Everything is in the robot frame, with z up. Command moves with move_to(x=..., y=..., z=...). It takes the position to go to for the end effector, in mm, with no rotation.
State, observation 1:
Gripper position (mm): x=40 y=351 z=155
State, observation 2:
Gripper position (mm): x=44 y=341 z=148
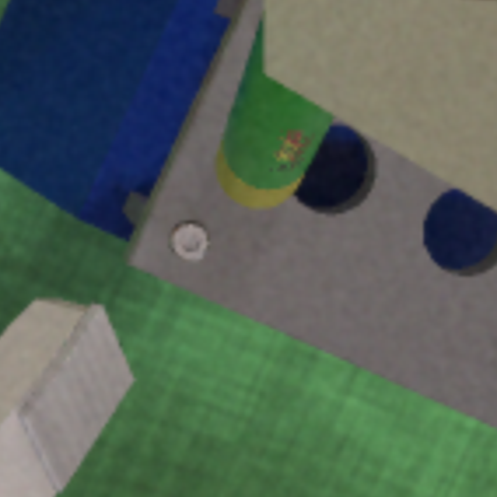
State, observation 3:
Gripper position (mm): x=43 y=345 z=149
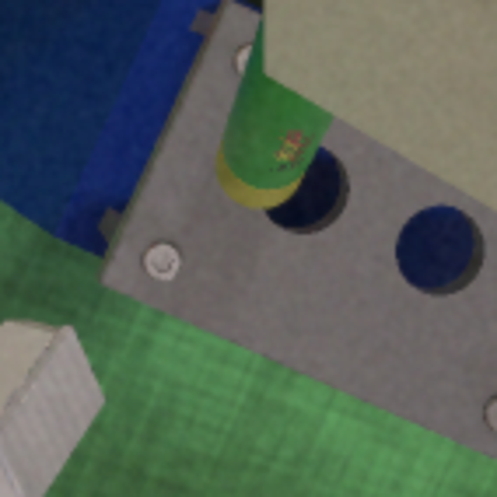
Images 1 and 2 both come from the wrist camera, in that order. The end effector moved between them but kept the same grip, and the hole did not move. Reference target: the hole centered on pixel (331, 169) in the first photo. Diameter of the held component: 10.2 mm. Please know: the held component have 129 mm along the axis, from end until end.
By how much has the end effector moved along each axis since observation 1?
x=3 y=-6 z=-6
